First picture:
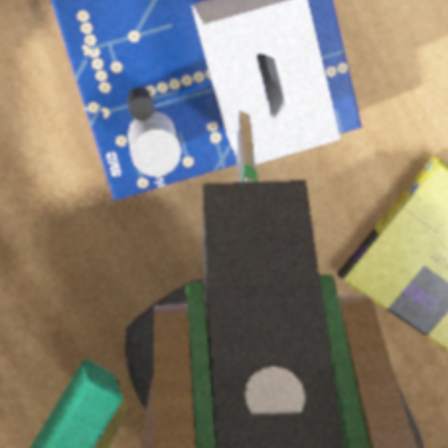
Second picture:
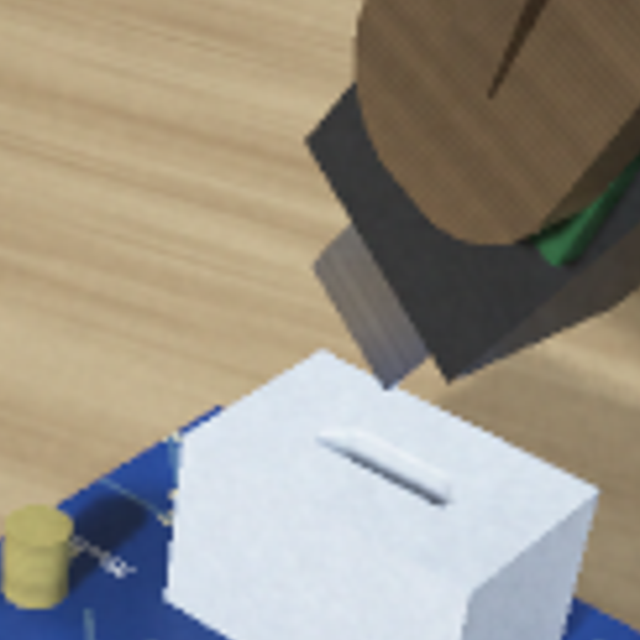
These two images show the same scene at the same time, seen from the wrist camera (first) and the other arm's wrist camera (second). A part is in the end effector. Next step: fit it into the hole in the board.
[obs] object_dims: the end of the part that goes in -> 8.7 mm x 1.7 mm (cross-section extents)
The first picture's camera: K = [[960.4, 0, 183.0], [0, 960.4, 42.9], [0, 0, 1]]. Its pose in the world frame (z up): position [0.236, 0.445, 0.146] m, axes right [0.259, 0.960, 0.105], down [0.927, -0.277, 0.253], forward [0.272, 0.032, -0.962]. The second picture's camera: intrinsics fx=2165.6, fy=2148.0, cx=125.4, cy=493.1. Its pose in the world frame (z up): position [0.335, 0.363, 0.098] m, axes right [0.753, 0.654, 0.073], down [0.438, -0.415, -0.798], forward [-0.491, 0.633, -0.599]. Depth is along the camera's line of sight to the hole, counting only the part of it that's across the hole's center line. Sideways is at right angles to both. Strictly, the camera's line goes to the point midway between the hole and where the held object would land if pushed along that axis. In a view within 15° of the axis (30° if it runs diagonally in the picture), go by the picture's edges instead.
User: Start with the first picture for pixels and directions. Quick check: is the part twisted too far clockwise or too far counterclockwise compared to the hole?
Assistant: clockwise
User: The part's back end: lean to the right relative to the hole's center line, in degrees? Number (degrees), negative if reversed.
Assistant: -19
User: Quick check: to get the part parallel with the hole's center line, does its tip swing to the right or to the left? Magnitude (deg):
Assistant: left, 19°
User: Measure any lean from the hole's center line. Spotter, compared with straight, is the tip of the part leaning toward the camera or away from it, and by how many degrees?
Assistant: Toward the camera, 29°
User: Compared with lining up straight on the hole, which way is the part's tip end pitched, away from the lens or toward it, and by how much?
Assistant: Toward the lens, 29°
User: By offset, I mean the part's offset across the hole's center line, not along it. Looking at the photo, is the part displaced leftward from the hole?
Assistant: Yes
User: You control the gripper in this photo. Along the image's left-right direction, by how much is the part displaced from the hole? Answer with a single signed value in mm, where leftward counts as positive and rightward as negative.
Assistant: +6 mm
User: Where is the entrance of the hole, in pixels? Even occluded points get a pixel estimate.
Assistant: (273, 83)
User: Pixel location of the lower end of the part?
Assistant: (243, 128)
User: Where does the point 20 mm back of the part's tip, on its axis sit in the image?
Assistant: (257, 274)
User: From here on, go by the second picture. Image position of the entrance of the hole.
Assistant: (390, 462)
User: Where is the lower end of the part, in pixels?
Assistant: (358, 324)
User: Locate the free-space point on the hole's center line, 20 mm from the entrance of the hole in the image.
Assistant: (442, 180)
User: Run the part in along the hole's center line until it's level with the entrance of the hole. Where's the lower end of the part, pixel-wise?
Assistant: (328, 506)
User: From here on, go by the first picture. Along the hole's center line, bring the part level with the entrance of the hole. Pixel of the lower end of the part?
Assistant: (228, 96)
